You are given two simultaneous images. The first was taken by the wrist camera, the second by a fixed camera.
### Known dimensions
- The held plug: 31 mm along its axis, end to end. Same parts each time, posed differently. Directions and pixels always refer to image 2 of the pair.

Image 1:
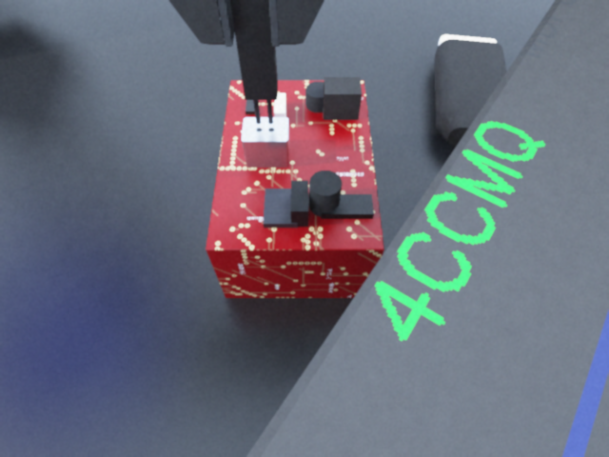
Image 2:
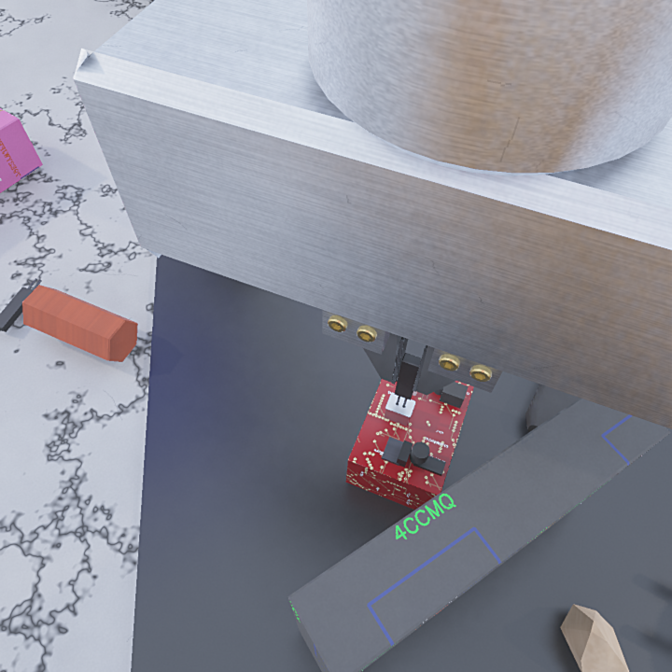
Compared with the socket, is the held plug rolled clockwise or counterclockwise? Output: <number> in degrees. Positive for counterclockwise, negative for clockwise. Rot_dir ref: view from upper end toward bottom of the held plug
0
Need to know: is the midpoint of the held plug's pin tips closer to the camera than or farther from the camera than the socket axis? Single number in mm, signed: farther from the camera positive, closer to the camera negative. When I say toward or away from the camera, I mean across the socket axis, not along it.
0.0
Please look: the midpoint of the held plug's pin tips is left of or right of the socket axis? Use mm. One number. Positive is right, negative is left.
0.0

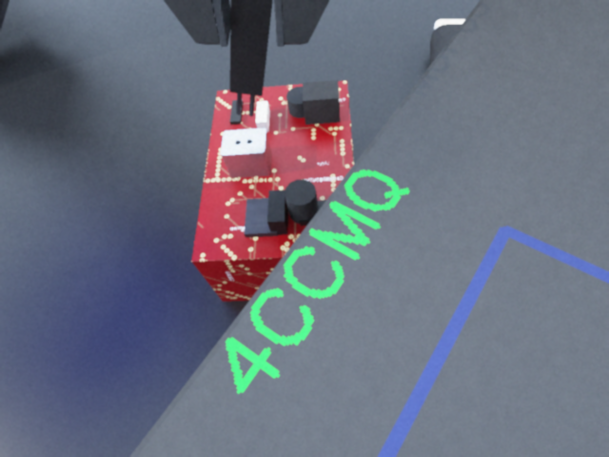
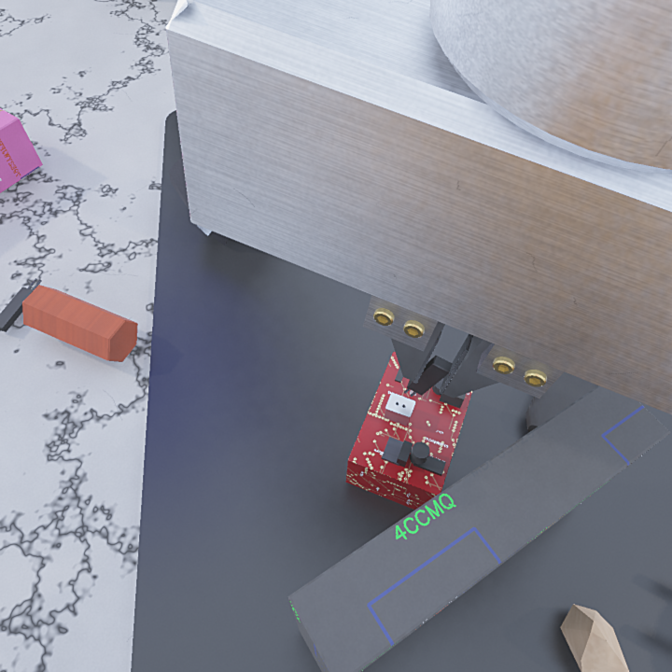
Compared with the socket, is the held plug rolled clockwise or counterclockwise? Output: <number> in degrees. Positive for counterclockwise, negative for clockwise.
0
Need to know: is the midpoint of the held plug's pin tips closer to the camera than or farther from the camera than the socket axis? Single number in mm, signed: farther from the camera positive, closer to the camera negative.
2.1
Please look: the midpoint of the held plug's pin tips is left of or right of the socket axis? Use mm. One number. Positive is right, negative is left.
1.6

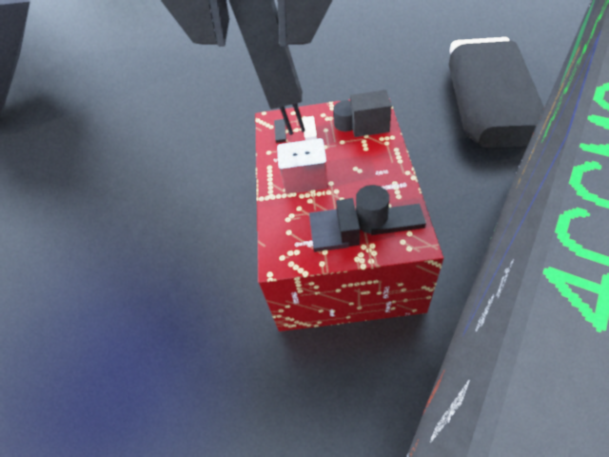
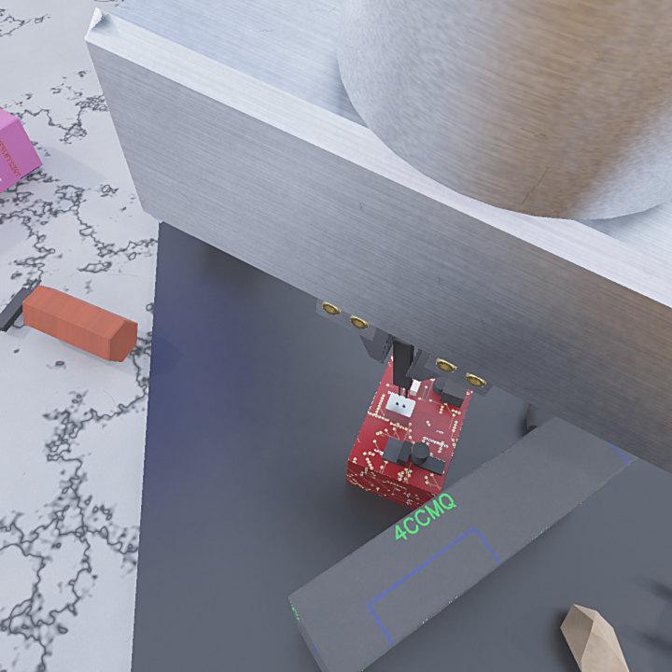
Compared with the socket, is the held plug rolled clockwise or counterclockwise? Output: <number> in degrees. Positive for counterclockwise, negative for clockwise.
-5
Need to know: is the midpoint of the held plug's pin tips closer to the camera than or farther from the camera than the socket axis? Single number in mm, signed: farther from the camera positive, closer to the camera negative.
1.2
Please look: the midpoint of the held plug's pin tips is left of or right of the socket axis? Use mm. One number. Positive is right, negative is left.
0.0

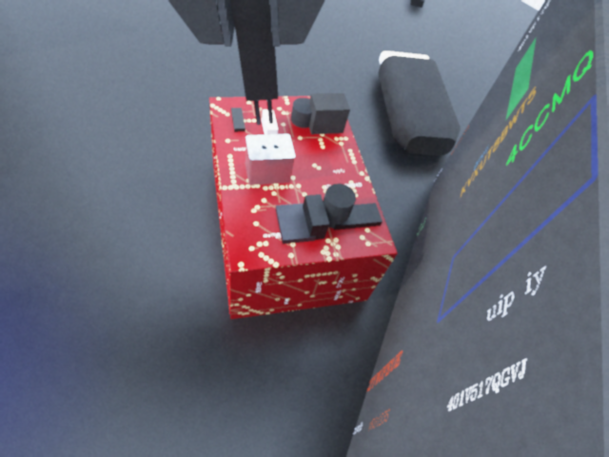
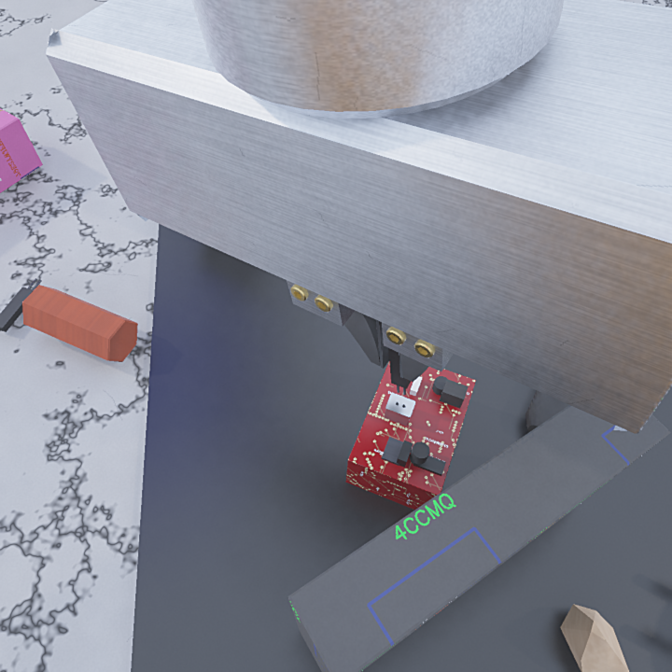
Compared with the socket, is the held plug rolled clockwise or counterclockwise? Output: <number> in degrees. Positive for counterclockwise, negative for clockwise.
-6
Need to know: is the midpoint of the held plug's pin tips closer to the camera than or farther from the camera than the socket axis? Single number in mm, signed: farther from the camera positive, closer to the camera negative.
2.6
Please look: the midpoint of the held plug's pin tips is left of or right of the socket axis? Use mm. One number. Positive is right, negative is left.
-0.8
